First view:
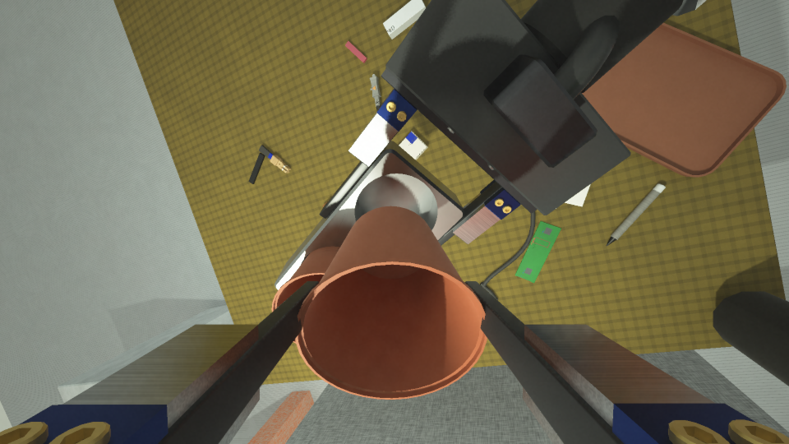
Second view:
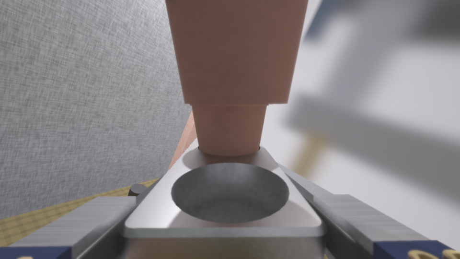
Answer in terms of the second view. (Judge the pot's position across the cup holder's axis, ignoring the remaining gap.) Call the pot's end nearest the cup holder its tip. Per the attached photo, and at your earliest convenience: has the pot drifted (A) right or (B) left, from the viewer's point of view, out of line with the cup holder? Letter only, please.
A
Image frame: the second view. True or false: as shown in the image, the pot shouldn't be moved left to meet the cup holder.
False
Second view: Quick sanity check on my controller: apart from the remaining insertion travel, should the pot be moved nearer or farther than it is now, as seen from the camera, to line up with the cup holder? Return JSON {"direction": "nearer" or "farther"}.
{"direction": "nearer"}
